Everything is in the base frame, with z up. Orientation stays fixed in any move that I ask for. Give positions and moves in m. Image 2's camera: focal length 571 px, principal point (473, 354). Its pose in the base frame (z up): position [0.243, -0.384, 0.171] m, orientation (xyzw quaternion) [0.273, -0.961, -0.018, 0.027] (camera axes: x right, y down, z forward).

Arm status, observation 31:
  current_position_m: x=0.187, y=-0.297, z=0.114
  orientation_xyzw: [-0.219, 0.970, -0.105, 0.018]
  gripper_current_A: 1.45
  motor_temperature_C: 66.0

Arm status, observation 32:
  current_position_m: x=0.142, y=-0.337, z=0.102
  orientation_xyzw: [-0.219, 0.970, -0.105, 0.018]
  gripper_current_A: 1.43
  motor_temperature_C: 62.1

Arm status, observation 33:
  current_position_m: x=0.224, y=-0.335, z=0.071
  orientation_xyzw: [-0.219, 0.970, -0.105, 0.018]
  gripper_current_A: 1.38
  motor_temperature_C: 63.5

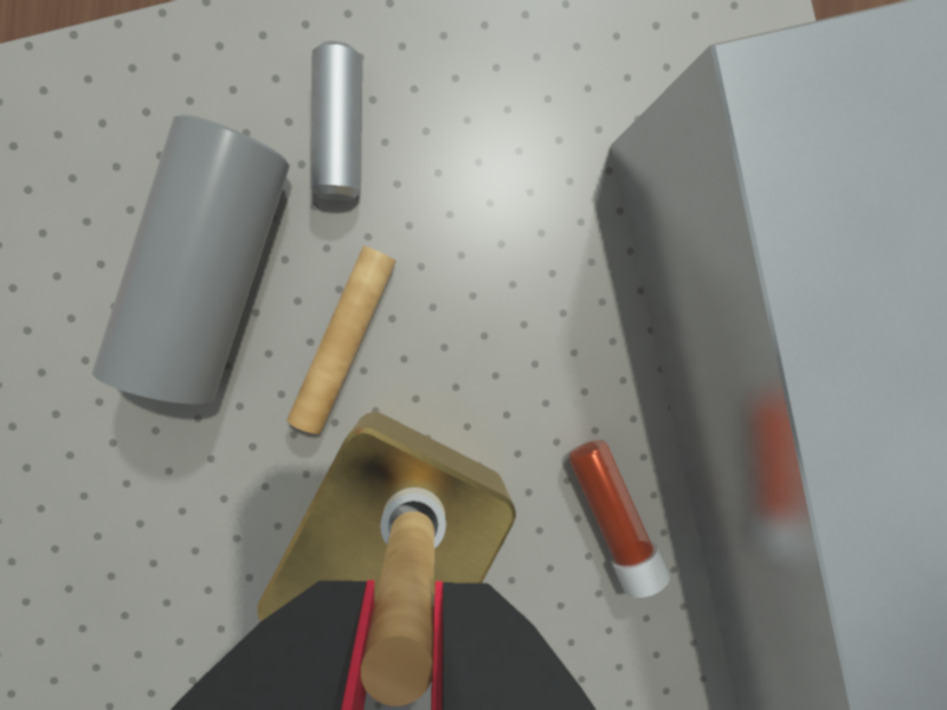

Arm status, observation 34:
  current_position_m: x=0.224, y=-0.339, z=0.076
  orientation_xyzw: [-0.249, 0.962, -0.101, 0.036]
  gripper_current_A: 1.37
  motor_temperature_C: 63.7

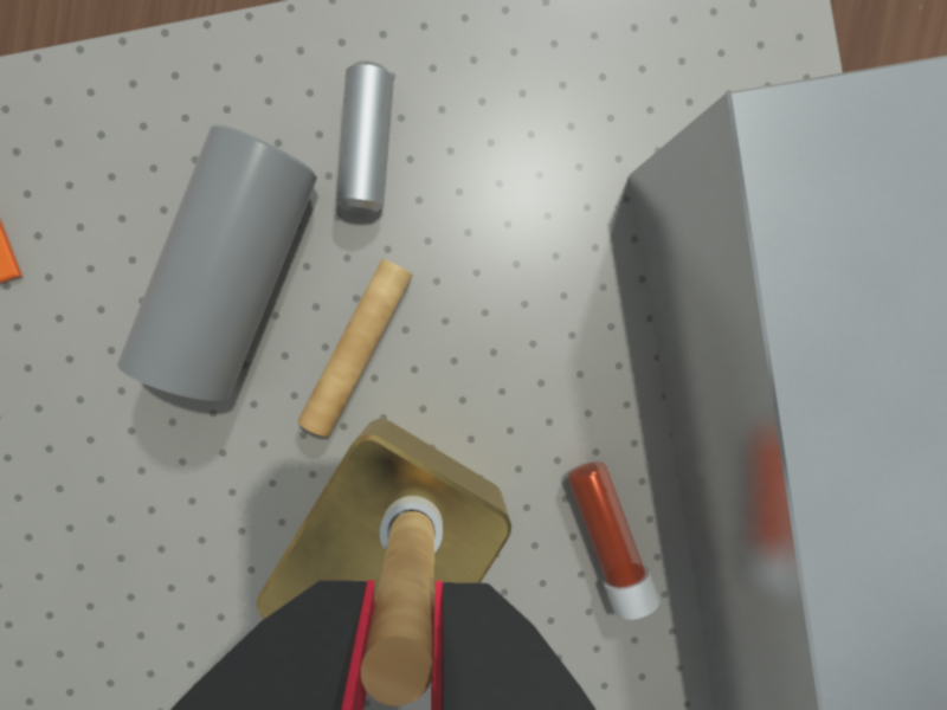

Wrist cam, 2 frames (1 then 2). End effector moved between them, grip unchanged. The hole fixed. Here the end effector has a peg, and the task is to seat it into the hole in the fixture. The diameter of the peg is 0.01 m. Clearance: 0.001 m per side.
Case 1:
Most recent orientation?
[-0.249, 0.962, -0.101, 0.036]
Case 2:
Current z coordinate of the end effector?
0.076
